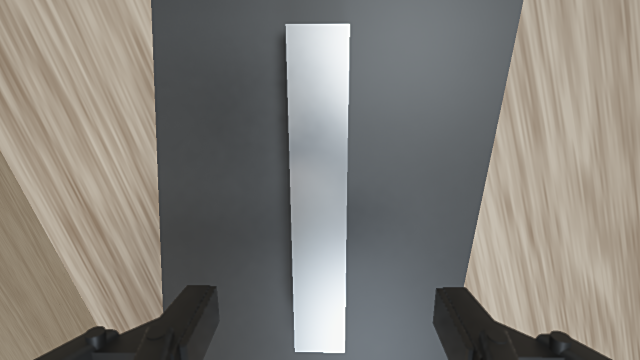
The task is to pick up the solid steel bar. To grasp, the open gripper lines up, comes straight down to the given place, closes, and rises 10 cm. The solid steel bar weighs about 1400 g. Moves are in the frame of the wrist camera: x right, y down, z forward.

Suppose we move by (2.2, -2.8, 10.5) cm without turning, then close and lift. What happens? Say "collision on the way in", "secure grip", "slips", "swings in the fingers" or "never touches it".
collision on the way in

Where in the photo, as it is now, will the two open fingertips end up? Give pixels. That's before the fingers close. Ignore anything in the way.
(303, 197) and (418, 198)

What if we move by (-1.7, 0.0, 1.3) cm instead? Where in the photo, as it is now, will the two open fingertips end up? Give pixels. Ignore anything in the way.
(180, 291) and (373, 292)

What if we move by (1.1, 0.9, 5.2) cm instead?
(273, 286) and (424, 288)

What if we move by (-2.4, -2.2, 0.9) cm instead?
(155, 231) and (354, 232)

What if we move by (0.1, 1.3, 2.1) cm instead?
(236, 320) and (419, 322)

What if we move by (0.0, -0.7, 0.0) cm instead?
(218, 282) and (433, 283)

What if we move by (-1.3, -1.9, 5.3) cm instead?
(221, 223) and (370, 224)

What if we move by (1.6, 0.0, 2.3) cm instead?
(277, 283) and (457, 284)
